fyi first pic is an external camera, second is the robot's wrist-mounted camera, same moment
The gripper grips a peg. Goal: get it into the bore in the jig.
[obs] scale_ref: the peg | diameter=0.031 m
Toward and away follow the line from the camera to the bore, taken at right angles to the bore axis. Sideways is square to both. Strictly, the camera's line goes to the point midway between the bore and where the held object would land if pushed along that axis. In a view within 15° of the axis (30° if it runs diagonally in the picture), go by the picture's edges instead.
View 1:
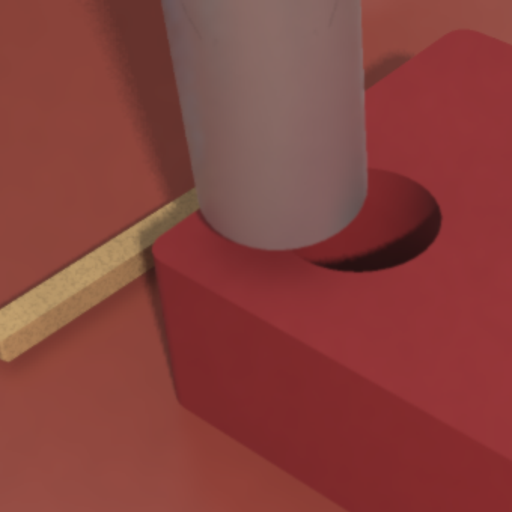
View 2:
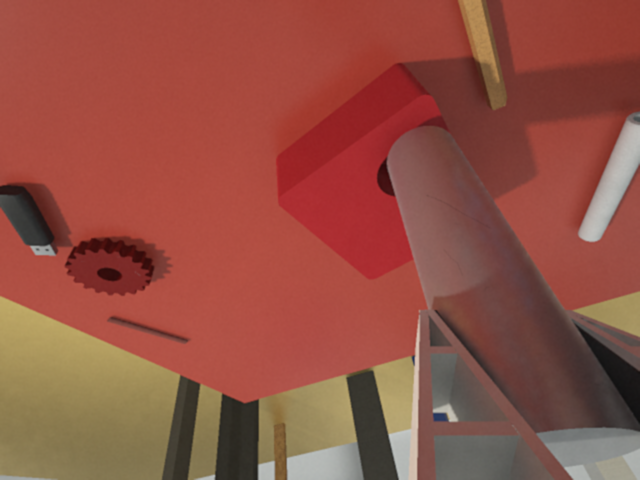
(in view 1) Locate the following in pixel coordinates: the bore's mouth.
(358, 217)

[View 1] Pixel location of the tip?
(282, 187)

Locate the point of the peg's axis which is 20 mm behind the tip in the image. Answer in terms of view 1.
(273, 102)

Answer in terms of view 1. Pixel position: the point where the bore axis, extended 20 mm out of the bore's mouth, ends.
(357, 129)

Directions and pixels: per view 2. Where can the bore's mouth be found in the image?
(407, 172)

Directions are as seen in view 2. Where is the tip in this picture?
(421, 158)

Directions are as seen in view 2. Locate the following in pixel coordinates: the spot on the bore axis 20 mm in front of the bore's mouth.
(420, 197)

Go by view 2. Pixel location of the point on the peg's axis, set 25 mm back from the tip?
(435, 189)

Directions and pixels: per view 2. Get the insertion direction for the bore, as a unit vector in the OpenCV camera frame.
[-0.12, -0.72, 0.68]

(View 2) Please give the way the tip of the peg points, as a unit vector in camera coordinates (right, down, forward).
[0.00, -0.69, 0.72]

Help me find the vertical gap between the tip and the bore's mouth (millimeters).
9.2

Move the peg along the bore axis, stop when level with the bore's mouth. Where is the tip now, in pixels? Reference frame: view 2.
(414, 147)

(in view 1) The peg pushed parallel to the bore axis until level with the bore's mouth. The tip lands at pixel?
(285, 226)

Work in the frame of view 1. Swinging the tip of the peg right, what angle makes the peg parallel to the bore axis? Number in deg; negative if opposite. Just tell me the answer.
-1

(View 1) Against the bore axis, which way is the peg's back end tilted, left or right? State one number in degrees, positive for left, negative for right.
1

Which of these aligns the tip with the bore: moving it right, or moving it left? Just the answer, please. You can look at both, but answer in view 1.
Right

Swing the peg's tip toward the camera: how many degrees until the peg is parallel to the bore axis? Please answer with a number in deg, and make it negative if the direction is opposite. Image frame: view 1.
7

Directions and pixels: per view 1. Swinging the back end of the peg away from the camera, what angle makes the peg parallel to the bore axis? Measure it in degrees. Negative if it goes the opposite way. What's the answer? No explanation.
7

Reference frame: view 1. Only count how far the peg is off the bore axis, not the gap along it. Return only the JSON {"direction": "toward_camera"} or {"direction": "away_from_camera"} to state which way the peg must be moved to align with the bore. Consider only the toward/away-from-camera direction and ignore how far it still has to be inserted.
{"direction": "away_from_camera"}

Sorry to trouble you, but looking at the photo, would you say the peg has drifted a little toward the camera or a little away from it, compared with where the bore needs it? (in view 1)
toward
